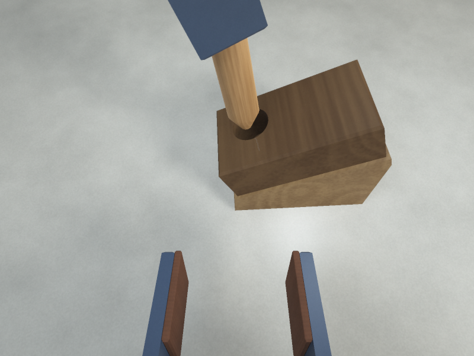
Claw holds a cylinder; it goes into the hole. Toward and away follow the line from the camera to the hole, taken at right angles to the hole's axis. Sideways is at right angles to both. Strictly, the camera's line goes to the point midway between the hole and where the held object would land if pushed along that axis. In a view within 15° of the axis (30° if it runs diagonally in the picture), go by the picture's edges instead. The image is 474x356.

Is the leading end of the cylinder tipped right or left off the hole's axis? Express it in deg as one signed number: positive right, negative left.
-15

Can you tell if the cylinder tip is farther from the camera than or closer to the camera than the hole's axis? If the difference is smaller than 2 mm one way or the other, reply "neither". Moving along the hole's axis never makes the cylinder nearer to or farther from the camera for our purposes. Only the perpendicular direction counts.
closer

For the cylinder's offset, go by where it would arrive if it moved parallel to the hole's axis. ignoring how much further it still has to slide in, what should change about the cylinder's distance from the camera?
make it farther

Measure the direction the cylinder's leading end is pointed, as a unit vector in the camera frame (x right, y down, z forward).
[0.18, 0.61, 0.77]

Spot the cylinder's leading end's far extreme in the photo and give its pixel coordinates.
[244, 122]

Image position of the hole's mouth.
[250, 124]

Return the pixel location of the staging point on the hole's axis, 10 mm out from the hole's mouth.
[240, 108]

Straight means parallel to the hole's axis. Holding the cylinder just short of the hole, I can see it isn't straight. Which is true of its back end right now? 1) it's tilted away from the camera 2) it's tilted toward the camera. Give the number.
1

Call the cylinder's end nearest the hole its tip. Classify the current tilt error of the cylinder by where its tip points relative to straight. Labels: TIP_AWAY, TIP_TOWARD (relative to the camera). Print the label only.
TIP_TOWARD

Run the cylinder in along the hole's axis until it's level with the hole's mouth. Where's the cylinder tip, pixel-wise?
[250, 131]

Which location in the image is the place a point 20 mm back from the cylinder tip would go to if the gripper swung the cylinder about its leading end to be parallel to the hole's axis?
[224, 92]

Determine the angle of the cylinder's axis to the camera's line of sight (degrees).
48

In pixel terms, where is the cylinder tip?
[246, 125]

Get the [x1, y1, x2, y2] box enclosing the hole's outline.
[232, 108, 268, 140]
